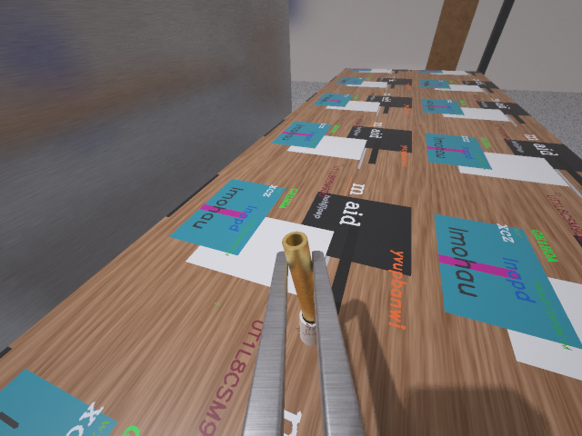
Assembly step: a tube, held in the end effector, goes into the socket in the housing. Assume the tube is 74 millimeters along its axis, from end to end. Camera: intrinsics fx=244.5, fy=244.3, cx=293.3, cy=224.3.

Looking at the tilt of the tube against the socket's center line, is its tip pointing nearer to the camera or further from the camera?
further
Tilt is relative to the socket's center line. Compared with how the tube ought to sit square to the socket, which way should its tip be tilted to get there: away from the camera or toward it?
Toward it
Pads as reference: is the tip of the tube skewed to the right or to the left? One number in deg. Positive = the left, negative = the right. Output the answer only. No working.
-8
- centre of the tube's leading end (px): [311, 312]
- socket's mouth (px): [311, 314]
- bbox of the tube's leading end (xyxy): [302, 303, 321, 321]
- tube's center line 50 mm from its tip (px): [301, 268]
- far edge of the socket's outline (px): [311, 306]
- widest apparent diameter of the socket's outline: 19 px
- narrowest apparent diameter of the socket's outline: 17 px
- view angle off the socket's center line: 30°
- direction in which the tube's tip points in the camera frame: [0.17, 0.73, 0.66]
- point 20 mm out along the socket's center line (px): [312, 299]
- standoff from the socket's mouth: 2.2 mm
